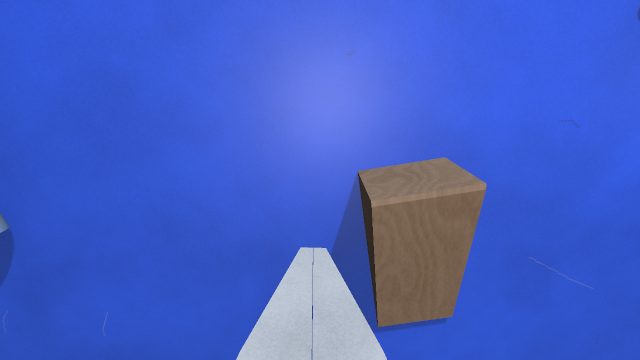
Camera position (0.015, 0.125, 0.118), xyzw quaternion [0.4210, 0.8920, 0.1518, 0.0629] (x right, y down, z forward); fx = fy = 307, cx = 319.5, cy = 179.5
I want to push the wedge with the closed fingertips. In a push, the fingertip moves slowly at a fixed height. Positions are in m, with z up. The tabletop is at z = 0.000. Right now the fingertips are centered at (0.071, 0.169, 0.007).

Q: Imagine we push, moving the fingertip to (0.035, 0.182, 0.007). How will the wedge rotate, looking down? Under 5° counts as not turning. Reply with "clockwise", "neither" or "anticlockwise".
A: clockwise

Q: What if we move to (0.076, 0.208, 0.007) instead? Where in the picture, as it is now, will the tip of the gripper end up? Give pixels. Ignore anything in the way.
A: (373, 310)

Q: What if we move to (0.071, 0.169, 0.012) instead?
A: (313, 263)
